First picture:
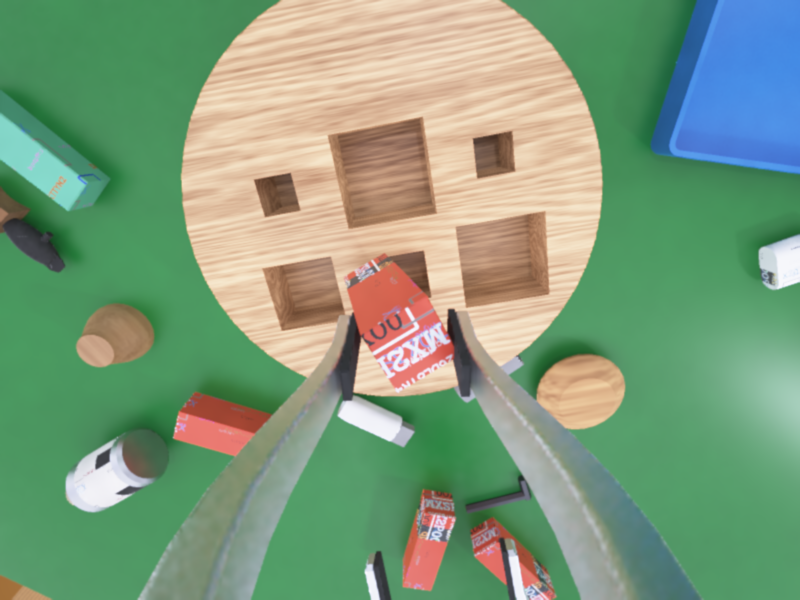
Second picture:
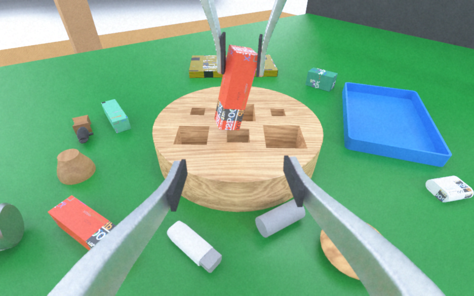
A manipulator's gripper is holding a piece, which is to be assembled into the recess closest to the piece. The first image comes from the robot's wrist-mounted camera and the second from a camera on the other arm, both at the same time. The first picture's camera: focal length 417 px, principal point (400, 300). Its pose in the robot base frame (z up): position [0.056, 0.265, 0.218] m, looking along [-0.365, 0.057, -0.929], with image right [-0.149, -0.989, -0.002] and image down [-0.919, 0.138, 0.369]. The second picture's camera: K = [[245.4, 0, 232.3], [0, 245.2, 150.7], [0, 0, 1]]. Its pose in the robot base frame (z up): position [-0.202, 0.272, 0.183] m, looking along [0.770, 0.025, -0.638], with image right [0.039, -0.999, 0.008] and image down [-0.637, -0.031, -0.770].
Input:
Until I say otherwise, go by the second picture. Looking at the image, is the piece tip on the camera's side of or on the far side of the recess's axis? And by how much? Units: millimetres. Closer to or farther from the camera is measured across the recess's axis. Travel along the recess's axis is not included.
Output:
far side, 3.2 mm

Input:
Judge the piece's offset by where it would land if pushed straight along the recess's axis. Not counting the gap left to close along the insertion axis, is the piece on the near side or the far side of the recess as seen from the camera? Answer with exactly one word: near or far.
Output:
far

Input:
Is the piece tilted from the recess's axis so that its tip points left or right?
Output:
left

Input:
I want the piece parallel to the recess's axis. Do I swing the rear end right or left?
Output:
left

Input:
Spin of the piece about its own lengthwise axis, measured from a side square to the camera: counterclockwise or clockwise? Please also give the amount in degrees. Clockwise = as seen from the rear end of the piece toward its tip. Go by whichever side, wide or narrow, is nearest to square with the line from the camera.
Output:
counterclockwise, 23 degrees

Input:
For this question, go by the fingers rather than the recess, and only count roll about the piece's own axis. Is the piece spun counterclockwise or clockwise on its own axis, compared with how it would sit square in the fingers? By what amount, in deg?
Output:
counterclockwise, 27 degrees

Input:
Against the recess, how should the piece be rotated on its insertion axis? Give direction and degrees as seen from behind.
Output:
Clockwise 18°

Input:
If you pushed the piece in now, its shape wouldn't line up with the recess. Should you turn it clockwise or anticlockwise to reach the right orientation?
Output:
Turn it clockwise.

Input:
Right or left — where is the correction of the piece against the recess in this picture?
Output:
Right

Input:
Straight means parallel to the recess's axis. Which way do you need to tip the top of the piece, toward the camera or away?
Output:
toward

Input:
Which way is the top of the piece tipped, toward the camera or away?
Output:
away
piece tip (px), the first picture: (375, 284)
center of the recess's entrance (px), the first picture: (403, 278)
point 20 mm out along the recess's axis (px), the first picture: (403, 294)
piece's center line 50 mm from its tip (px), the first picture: (397, 321)
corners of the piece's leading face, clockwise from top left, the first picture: (343, 276), (384, 252), (406, 292), (366, 315)
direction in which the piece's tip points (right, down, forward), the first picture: [-0.19, -0.27, 0.94]
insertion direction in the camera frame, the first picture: [0.00, -0.37, 0.93]
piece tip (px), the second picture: (226, 124)
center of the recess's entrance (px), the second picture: (238, 135)
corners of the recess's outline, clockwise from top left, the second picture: (226, 128), (248, 129), (249, 142), (226, 142)
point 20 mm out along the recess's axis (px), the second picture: (238, 118)
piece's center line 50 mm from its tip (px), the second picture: (238, 74)
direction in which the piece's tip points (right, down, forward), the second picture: [-0.22, 0.79, 0.57]
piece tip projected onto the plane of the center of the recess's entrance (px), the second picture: (226, 133)
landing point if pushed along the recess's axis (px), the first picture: (376, 276)
